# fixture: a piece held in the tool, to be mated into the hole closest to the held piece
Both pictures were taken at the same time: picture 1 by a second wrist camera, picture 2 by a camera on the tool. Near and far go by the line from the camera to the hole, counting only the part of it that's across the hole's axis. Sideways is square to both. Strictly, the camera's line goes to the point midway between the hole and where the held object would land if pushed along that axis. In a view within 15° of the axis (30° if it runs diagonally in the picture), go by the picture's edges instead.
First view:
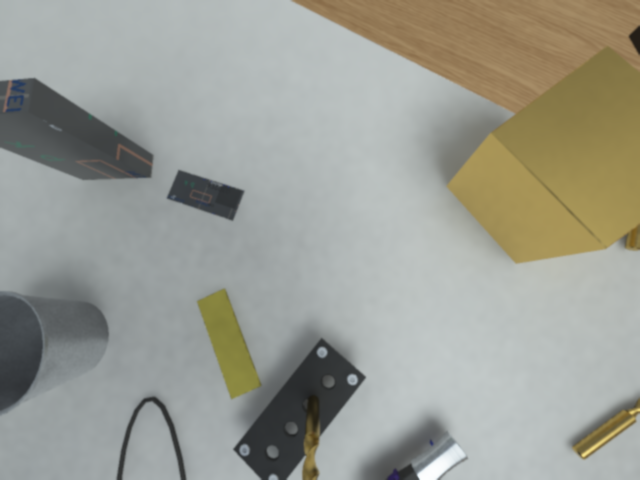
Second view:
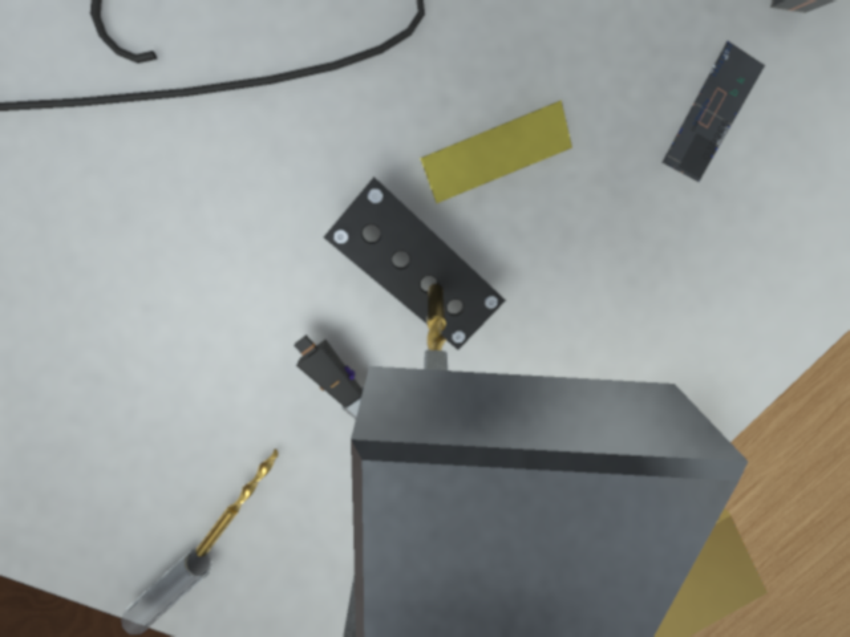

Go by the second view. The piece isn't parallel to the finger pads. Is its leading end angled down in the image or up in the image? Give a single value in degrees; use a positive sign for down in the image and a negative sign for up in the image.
0
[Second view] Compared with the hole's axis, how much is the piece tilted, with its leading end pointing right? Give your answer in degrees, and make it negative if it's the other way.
+10
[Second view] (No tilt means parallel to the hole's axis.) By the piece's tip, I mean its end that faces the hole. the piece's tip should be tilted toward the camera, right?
no
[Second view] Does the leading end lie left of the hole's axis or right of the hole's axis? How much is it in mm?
1 mm right
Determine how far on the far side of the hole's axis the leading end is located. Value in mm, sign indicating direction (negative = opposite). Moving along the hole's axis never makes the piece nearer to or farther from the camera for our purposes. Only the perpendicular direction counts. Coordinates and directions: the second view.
+4
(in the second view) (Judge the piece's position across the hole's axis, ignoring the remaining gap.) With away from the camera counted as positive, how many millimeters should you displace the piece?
-4 mm
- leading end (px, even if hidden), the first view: (313, 400)
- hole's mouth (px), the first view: (309, 405)
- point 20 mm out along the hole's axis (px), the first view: (303, 420)
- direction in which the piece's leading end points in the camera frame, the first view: [-0.01, 0.03, 1.00]
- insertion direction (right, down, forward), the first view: [0.13, 0.16, 0.98]
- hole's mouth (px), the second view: (429, 284)
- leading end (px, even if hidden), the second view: (435, 289)
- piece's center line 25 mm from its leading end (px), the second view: (436, 312)
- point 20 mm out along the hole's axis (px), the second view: (435, 295)
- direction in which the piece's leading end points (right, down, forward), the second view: [0.02, -0.43, 0.90]
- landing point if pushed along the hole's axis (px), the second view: (435, 289)
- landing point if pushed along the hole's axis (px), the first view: (313, 400)
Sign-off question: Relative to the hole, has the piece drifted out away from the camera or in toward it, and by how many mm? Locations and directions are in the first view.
In toward the camera, 4 mm
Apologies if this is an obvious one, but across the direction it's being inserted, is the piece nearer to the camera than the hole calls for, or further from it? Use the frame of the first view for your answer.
nearer
